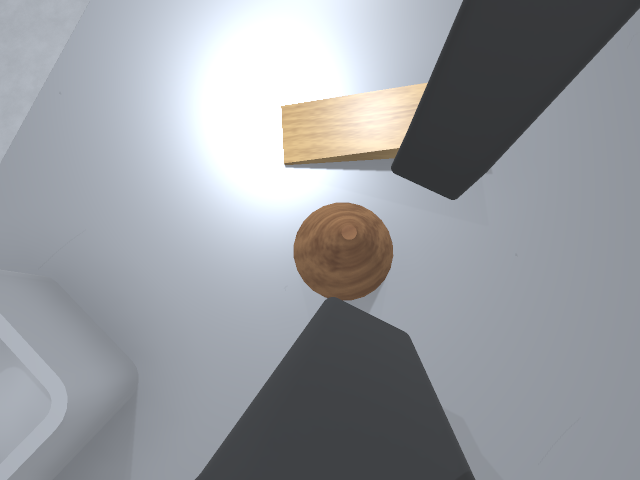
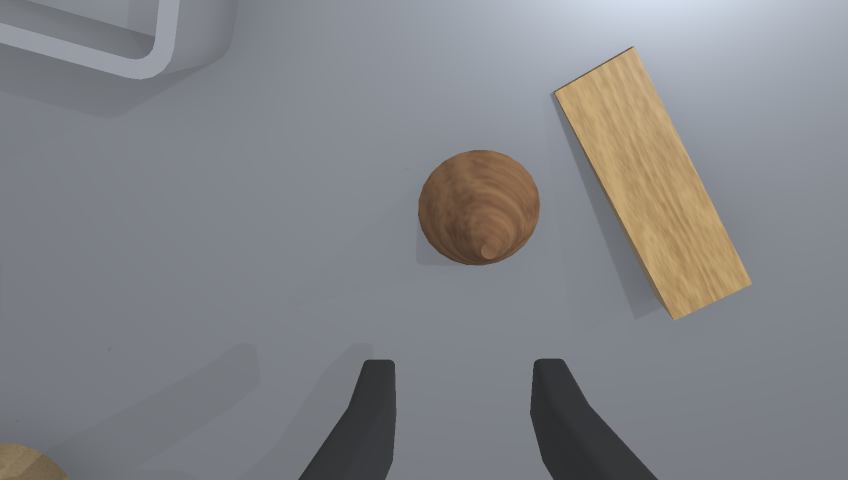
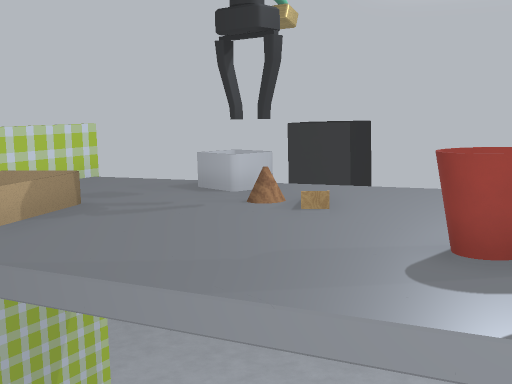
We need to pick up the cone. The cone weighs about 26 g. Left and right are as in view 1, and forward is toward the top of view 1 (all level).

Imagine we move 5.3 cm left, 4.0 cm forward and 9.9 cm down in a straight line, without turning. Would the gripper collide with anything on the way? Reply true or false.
false
